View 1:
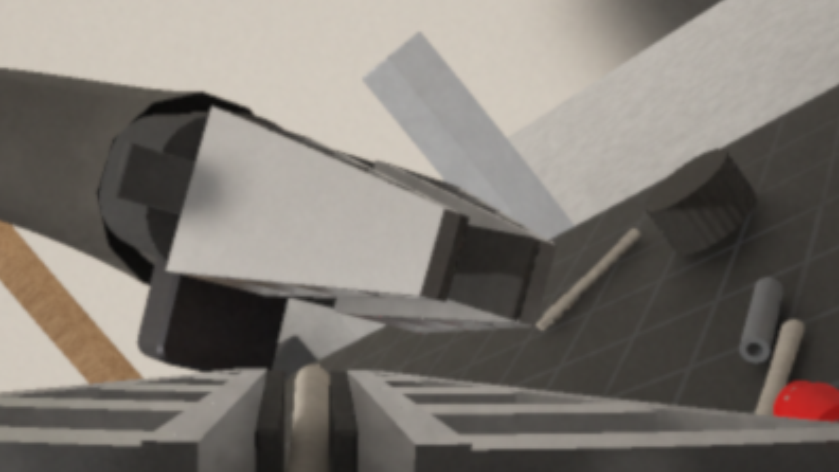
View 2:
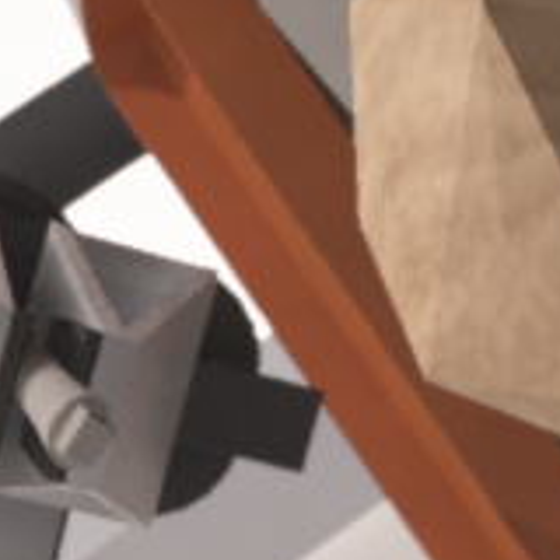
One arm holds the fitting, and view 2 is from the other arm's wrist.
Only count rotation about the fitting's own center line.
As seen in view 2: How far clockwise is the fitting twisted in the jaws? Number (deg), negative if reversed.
+16.6

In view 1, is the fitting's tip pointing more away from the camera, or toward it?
away
